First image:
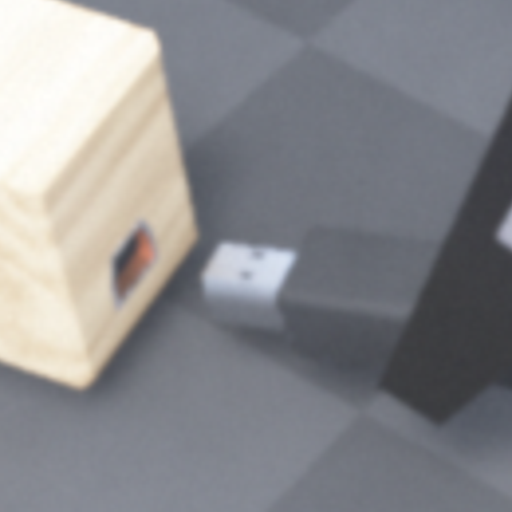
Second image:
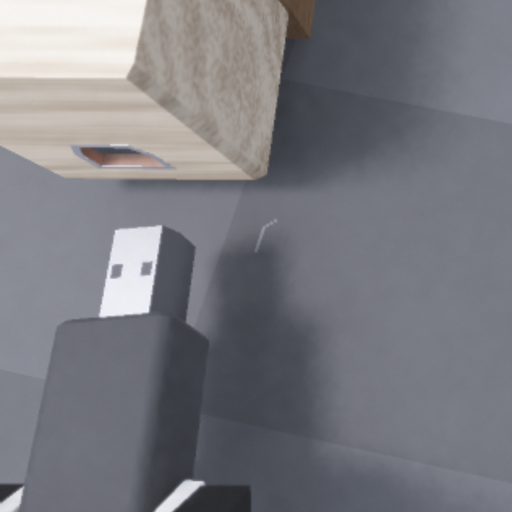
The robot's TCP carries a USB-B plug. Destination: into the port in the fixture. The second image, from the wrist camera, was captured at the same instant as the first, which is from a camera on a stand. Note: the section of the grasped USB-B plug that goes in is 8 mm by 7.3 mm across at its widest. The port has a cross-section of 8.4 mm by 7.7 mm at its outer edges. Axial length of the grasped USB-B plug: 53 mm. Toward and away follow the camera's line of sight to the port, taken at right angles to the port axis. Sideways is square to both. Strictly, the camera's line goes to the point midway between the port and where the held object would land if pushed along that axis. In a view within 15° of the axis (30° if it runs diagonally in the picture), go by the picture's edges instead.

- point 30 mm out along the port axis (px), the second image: (69, 405)
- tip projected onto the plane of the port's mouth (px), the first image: (153, 255)
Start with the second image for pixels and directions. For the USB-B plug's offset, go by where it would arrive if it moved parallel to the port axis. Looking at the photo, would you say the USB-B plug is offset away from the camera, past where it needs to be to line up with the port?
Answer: Yes
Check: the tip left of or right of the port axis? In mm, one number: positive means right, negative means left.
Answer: +5.4
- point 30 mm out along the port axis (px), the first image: (344, 335)
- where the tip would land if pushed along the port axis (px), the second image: (165, 165)
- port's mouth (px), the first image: (132, 261)
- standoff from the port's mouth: 9.5 mm
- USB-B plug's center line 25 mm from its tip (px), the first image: (398, 304)
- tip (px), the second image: (152, 237)
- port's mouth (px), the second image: (119, 157)
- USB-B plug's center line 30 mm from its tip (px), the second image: (111, 491)
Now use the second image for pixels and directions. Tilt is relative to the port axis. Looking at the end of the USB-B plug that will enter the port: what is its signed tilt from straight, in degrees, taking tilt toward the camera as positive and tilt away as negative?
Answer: -11°
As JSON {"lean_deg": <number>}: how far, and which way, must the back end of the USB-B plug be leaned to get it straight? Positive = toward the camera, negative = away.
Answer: {"lean_deg": -11}
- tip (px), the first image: (218, 278)
